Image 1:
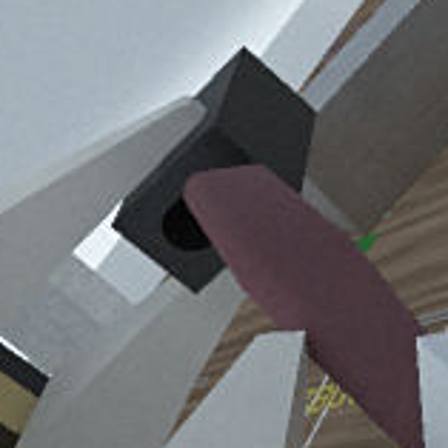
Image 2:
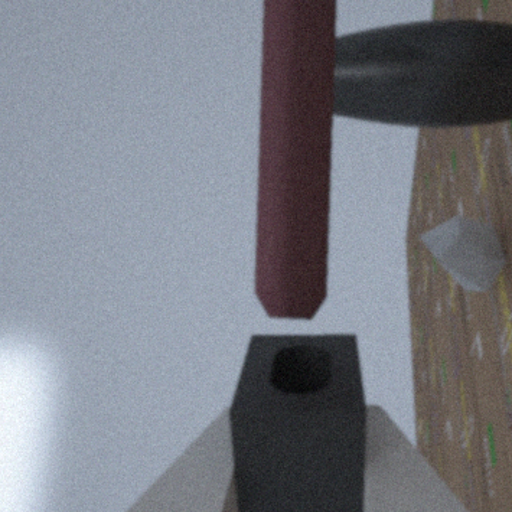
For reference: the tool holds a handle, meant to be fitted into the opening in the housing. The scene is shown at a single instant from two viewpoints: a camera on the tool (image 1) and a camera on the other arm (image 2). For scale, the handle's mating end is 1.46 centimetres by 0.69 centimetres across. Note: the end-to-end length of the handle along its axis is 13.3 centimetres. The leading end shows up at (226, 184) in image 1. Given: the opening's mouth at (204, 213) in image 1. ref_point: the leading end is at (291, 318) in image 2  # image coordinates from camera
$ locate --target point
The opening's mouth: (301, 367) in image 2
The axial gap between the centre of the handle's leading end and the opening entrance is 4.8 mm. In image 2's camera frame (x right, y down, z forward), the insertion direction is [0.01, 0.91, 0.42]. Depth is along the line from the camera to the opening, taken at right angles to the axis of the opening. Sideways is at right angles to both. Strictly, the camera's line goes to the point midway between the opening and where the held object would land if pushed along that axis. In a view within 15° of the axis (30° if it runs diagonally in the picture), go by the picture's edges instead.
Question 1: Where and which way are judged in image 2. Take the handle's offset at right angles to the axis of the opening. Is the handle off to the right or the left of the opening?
It's off to the left.
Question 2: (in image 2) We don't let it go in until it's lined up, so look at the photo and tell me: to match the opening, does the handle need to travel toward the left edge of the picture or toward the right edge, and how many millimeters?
Toward the right edge, 1.5 mm
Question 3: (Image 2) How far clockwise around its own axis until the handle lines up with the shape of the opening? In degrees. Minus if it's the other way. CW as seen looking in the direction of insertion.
-42
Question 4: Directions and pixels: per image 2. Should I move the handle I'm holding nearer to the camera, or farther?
I should move it nearer.
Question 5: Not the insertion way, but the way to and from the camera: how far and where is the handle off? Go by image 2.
9.1 mm too far from the camera
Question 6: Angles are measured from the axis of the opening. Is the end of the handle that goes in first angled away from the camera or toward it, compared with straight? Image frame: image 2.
toward
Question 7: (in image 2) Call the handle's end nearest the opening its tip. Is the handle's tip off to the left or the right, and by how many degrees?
The left, 4°
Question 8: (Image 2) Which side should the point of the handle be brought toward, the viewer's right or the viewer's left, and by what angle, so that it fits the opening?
The viewer's right, 4°
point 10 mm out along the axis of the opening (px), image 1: (194, 242)
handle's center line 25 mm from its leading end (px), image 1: (255, 217)
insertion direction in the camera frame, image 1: [0.01, -0.49, 0.87]
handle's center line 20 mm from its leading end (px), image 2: (294, 201)
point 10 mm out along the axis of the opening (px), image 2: (299, 309)
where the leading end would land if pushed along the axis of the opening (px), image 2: (291, 344)
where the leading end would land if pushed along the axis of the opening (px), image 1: (230, 171)
